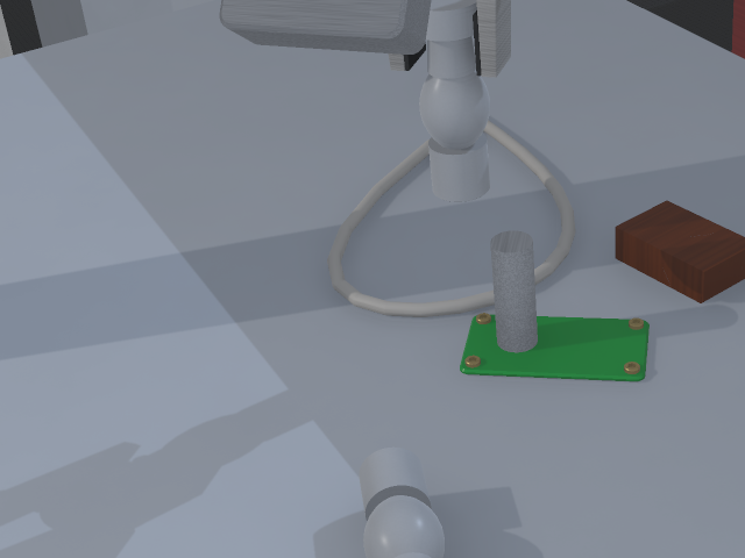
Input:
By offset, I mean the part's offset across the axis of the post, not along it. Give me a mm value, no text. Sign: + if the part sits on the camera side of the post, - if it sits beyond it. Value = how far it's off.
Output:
-16.3
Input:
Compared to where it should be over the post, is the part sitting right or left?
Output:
left
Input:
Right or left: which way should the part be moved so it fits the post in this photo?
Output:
right
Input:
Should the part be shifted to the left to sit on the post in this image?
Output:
No
